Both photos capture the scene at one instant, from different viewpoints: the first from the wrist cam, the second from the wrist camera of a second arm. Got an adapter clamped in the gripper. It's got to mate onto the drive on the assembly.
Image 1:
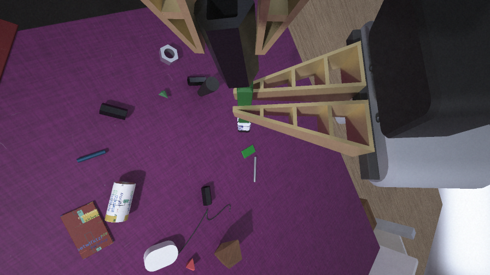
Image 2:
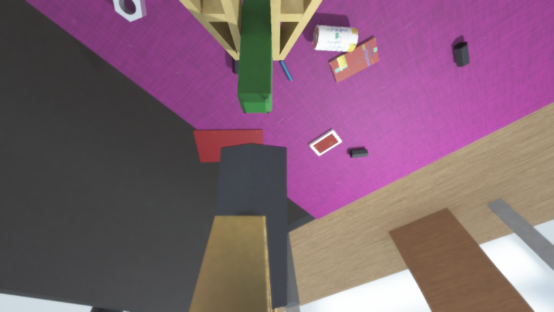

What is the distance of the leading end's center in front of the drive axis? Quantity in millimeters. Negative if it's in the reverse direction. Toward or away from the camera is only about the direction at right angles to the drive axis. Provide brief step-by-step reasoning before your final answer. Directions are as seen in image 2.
Image 2: leading end at [256, 150], drive at [255, 107]
Image 1: leading end at [238, 72], drive at [245, 83]
Let g be the gap along the axis, d the offset away from image 2's camera, and s the offset to the right in image 2
s ≈ 0.6 mm
In image 2 it looks 12.2 mm out along the axis: 0.87 g + 0.49 d = 12.2
In image 1 it looks -3.3 mm across the axis (right is positive): -0.99 d - 0.1 s = -3.3
Solving: g = 12.2 mm, d = 3.3 mm
So: -3.3
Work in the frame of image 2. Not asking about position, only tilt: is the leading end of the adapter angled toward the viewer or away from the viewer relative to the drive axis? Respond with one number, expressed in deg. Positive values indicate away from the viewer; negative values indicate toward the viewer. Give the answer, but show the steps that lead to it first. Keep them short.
Leading end at [256, 150]
10 mm back along its center line: [255, 185]
If it were straight, that would be at [255, 185]
The difference has a component of 0.7 px away from the viewer
At about 0.57 px/mm, that's 0.7 / 0.57 = 1.2 mm
Its tail end leans asin(1.2 / 10) = 7° that way, so its leading end points toward the viewer
So: -7
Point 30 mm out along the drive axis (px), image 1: [246, 48]
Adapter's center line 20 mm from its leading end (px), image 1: [232, 44]
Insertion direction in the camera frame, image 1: [-0.01, 0.21, 0.98]
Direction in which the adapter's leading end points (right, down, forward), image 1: [0.11, 0.22, 0.97]
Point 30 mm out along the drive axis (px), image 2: [251, 214]
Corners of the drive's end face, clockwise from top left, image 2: [239, 100], [268, 100], [269, 114], [243, 114]
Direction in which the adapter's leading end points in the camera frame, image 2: [0.01, -0.98, 0.17]
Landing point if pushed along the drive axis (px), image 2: [257, 113]
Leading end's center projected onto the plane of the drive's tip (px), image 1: [239, 83]
